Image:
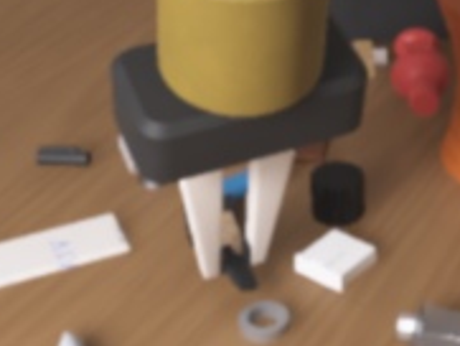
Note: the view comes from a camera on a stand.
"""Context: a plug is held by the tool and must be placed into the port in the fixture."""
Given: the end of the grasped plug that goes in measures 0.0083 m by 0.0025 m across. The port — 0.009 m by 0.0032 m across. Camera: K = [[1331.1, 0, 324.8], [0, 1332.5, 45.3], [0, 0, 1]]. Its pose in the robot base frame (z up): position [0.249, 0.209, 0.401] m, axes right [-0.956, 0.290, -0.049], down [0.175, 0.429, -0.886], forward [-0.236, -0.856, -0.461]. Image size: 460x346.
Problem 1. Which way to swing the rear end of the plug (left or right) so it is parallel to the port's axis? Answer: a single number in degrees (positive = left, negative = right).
7
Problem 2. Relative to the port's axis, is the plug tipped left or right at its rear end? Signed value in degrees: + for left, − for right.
-7
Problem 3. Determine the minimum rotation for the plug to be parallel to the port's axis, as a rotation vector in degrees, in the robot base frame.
[1, 0, -7]
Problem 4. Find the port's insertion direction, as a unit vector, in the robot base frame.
[0.00, -1.00, 0.00]
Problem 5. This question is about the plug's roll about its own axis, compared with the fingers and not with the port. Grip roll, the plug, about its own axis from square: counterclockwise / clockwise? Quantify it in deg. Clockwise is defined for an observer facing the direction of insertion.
Can't tell exactly from this view: somewhere between 32 degrees clockwise and 13 degrees counterclockwise. A closer look or another angle would help.
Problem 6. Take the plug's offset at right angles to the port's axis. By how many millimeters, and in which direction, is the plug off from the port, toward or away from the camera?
3.1 mm toward the camera
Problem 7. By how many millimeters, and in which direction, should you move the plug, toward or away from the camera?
3.1 mm away from the camera
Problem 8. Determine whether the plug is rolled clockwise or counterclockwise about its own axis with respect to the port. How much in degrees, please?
Can't tell exactly from this view: probably between 25 degrees clockwise and 19 degrees counterclockwise. I'd look again from closer, or from another side.
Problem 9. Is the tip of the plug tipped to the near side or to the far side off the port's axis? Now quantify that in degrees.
near side, 2 degrees
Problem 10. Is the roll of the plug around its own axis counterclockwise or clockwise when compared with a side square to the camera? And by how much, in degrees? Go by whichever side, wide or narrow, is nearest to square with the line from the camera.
Can't tell exactly from this view: probably between 43 degrees clockwise and 2 degrees counterclockwise. I'd look again from closer, or from another side.
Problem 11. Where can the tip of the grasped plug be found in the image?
(224, 249)
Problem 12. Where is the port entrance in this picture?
(222, 248)
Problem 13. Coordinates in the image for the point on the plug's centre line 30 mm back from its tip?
(246, 283)
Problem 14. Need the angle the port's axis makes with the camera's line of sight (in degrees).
37 degrees
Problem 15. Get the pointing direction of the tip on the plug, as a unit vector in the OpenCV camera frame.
[-0.41, -0.42, 0.81]
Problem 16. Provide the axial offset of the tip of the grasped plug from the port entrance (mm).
5.8 mm
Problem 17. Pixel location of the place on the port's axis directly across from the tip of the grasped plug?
(225, 254)
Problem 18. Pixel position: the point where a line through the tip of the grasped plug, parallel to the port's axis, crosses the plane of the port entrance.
(222, 243)
